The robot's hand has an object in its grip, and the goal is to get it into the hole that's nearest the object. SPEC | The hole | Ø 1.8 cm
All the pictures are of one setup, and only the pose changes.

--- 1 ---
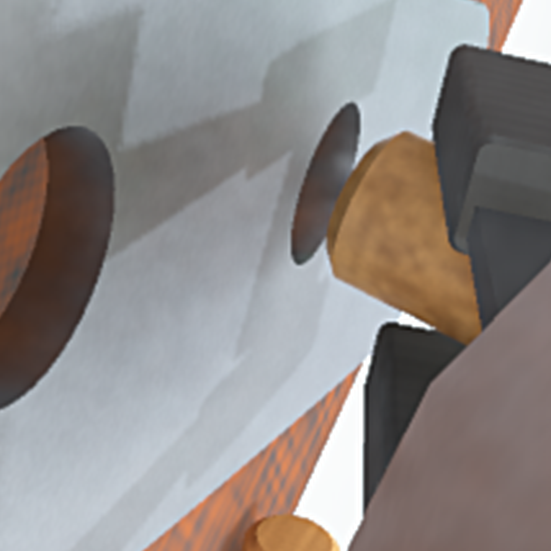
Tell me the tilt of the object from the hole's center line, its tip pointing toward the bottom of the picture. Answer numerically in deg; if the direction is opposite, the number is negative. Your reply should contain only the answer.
-7
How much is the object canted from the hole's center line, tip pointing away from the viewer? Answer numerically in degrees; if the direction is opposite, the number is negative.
3
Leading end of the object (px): [358, 197]

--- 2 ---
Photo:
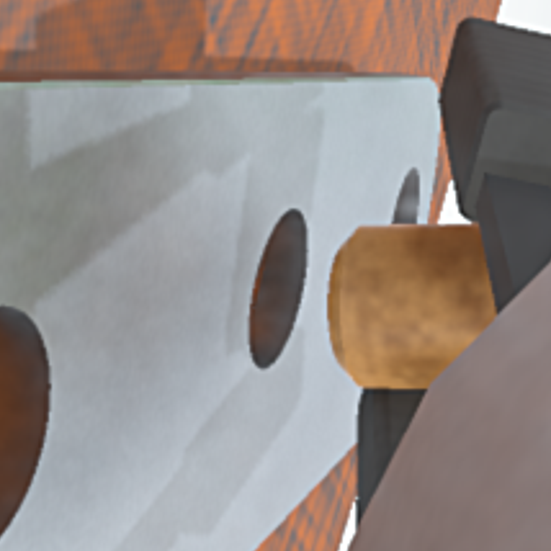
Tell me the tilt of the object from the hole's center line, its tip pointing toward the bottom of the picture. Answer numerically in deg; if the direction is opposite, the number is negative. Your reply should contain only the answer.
11
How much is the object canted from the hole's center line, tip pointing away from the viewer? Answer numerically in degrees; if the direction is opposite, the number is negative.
3
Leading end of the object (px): [346, 306]

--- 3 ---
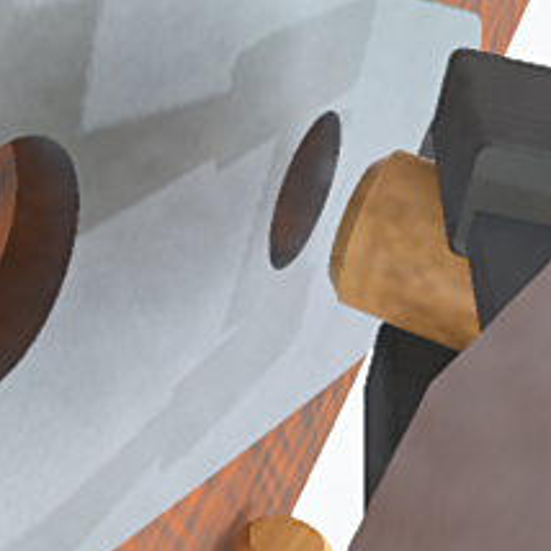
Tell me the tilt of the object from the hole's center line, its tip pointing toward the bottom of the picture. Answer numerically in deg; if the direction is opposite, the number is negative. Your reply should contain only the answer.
-2
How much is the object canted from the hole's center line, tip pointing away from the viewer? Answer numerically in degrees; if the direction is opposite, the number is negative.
-2
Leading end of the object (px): [355, 220]

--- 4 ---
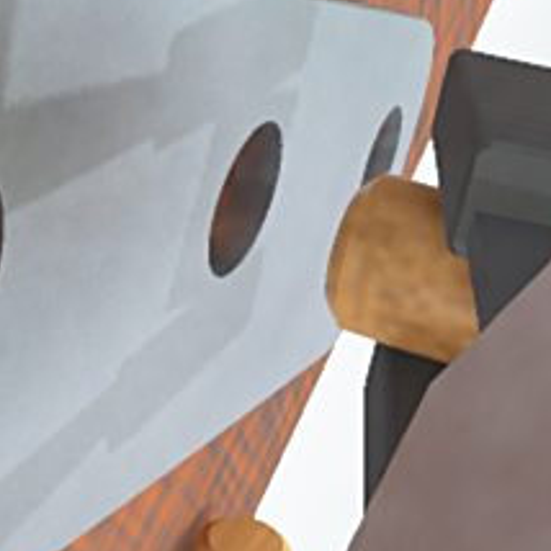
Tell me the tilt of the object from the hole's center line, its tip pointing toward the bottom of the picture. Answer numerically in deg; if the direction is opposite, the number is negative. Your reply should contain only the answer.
3
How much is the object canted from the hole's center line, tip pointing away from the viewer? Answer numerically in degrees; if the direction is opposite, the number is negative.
1
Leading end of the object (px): [349, 246]

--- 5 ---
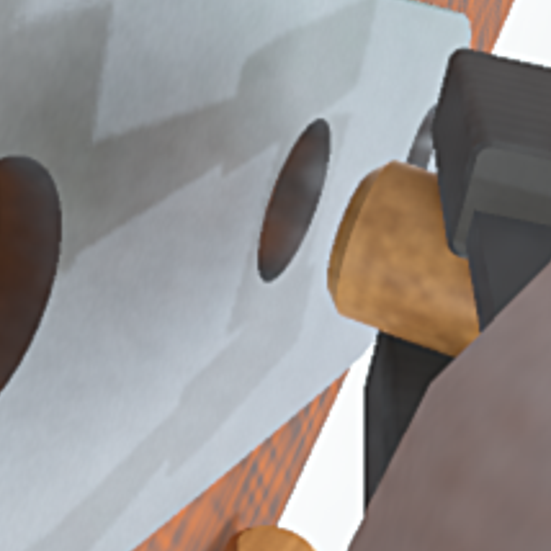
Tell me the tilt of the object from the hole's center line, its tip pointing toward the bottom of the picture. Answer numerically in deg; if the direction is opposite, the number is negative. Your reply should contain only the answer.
0
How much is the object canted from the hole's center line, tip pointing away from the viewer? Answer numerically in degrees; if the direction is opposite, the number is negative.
0
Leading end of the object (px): [352, 232]

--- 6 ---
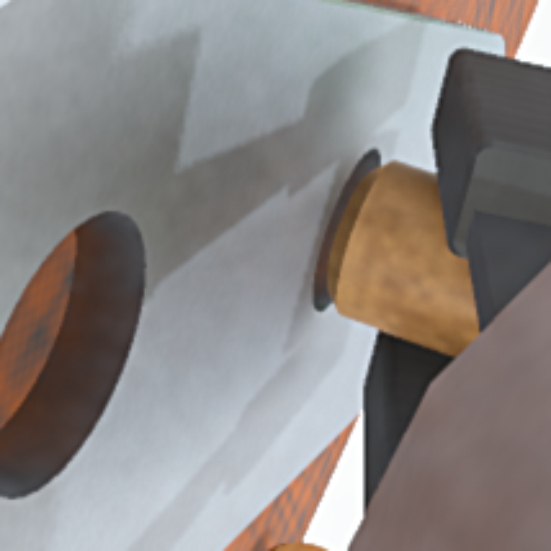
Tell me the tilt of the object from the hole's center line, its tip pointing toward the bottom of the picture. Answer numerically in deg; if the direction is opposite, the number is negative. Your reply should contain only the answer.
0
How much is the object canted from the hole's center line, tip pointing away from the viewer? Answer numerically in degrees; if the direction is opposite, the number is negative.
0
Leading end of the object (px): [352, 232]

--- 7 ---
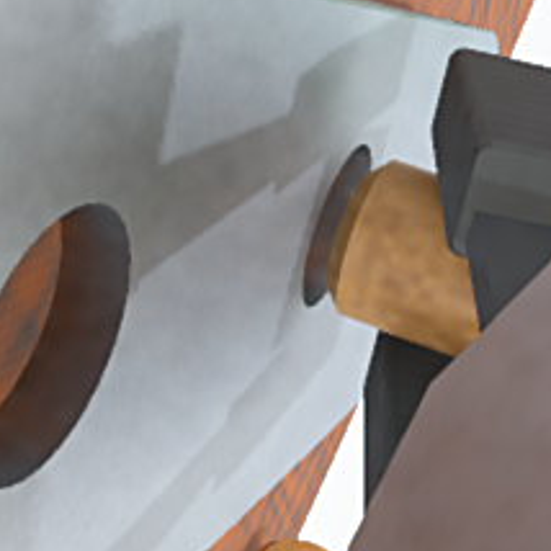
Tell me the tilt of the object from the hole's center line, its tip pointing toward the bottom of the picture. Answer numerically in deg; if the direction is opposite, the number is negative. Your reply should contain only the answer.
0
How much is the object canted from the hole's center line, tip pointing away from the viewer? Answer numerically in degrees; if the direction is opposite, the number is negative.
0
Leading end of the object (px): [352, 231]

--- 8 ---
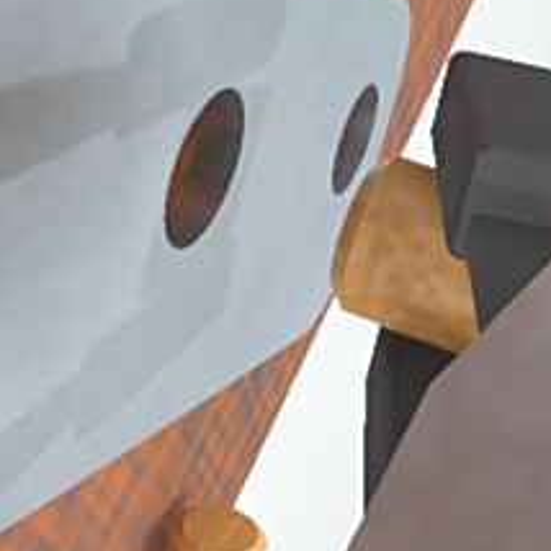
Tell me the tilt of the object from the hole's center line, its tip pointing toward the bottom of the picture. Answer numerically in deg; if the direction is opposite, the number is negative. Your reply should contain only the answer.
-1
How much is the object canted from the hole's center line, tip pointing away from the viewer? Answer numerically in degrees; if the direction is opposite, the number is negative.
-2
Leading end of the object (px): [354, 227]
